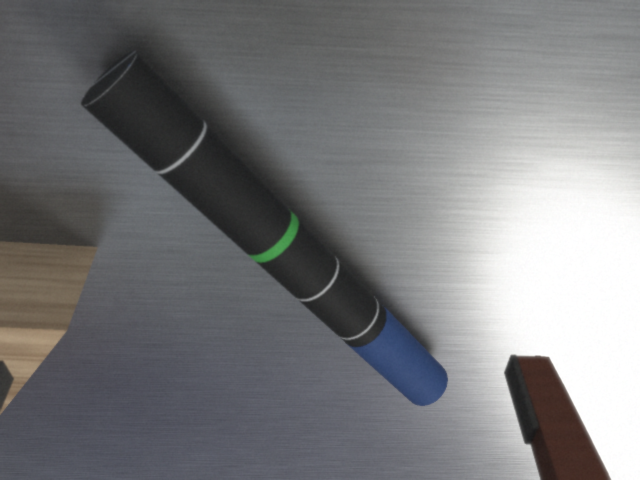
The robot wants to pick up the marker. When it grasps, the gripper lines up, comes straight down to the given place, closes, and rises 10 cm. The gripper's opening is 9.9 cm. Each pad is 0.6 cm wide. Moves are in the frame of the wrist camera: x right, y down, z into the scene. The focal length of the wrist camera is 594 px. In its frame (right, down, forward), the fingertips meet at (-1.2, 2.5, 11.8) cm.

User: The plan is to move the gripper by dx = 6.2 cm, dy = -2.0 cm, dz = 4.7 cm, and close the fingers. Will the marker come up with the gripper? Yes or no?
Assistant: No

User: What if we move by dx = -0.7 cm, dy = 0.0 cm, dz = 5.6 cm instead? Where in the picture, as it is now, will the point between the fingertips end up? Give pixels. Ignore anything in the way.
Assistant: (256, 325)

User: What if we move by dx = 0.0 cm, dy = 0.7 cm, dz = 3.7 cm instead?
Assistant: (274, 364)

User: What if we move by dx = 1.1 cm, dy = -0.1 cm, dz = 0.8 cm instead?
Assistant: (313, 355)

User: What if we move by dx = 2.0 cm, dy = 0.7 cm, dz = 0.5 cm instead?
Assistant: (357, 395)
